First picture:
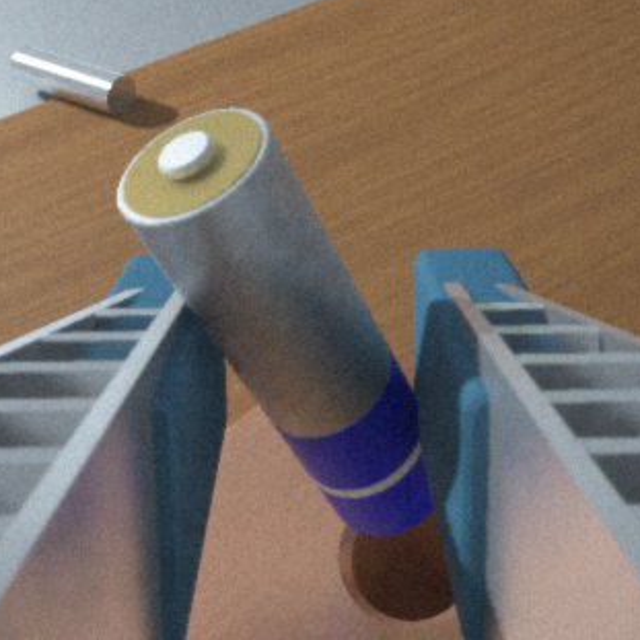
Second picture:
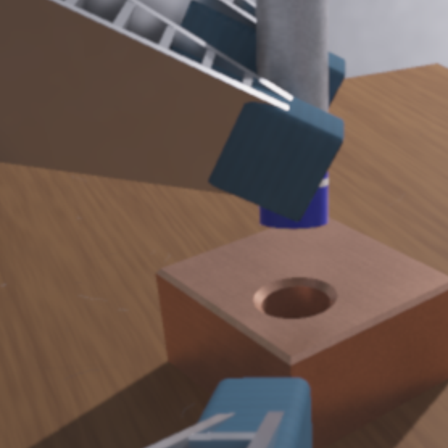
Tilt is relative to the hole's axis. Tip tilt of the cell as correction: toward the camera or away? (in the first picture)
As correction, the tip should be tilted 2° away from the camera.

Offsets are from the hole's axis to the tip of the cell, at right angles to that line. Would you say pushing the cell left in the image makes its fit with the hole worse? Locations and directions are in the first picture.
Yes

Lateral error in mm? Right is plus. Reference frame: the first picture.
-1 mm

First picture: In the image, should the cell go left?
No

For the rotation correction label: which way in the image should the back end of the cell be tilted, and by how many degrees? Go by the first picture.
Right, 15°

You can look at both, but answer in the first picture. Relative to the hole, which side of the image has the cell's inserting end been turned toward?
Right

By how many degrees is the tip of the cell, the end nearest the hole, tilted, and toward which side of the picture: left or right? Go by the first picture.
15° to the right
